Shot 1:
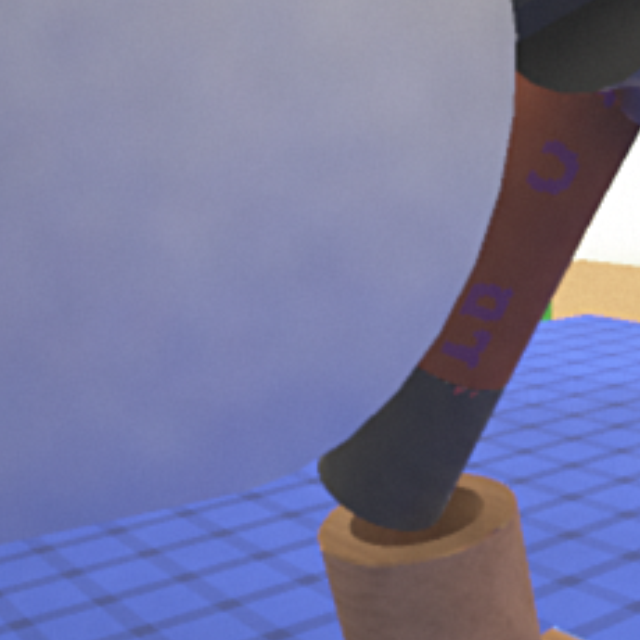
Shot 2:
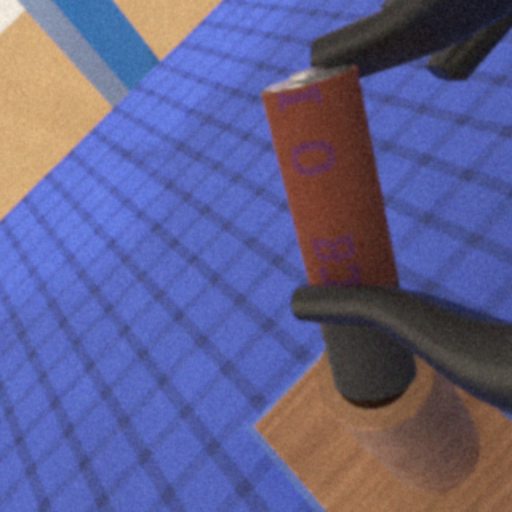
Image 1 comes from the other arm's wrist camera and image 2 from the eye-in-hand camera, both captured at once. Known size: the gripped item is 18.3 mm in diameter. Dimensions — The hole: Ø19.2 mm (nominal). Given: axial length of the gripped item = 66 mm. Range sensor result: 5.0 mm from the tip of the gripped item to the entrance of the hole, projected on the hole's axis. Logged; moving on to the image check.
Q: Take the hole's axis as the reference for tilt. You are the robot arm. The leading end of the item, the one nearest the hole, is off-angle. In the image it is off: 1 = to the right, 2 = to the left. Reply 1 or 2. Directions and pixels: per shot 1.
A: 2
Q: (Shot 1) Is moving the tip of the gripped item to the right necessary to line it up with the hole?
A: yes
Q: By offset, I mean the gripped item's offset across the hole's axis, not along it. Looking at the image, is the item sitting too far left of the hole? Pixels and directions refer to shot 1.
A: Yes
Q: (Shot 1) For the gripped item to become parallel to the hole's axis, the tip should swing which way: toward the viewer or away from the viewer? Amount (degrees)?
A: toward, 13°
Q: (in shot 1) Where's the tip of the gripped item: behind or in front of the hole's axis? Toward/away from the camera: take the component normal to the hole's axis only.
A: in front
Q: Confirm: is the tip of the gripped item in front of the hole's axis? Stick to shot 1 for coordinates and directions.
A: yes
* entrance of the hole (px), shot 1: (416, 514)
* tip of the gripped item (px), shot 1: (378, 490)
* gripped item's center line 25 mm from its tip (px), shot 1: (452, 336)
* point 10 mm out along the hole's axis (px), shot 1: (402, 447)
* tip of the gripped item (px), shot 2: (375, 376)
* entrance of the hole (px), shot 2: (373, 369)
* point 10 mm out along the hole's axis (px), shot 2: (359, 351)
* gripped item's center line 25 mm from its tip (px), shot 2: (351, 274)
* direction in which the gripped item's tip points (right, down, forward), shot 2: [0.26, 0.90, 0.35]
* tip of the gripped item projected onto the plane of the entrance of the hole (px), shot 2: (381, 385)
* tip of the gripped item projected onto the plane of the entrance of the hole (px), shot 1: (385, 523)
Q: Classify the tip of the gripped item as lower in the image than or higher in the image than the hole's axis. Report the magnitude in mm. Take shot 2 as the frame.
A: lower, 4 mm
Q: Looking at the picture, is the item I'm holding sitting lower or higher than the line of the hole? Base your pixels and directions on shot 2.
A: lower
